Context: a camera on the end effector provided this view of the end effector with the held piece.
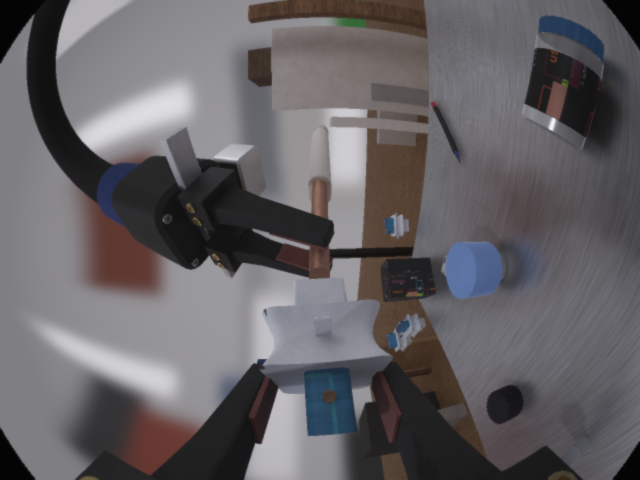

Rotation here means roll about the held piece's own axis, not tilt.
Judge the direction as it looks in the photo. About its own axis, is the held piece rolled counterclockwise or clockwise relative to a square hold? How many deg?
counterclockwise, 1 deg

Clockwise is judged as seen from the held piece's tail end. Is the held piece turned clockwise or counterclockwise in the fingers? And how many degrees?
counterclockwise, 1 deg
